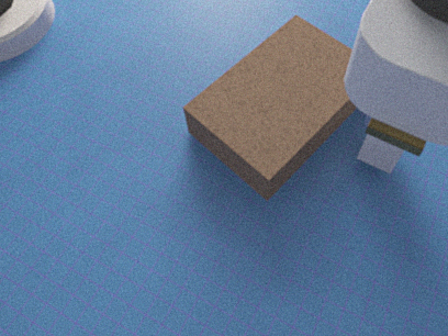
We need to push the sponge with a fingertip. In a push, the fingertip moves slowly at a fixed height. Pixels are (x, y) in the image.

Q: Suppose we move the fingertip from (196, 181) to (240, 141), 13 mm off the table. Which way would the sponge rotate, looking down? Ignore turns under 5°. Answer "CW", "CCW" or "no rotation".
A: no rotation
